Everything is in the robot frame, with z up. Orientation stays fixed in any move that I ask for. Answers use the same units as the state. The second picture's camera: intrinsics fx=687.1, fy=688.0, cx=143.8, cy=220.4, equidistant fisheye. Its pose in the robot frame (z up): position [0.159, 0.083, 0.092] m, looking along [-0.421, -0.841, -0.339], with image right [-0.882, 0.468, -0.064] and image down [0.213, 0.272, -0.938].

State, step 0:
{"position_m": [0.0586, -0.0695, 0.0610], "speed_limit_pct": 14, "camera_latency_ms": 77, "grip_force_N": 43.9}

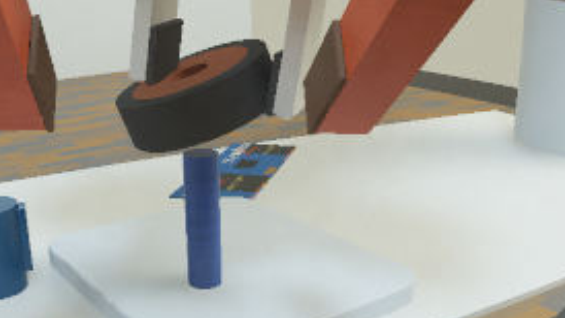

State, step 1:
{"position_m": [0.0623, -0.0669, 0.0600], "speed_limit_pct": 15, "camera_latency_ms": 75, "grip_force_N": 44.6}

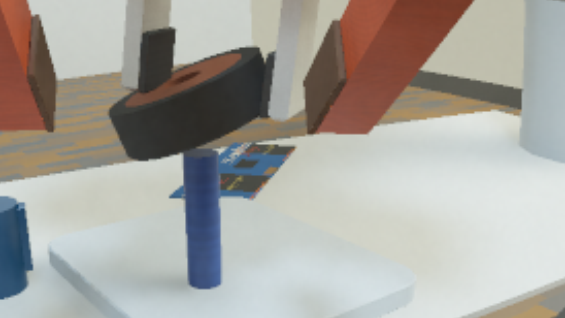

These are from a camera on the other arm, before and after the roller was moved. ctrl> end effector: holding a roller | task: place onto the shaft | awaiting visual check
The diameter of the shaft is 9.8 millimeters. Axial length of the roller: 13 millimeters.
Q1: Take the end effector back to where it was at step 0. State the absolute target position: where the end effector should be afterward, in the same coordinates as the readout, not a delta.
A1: [0.0586, -0.0695, 0.0610]
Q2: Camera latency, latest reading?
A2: 75 ms
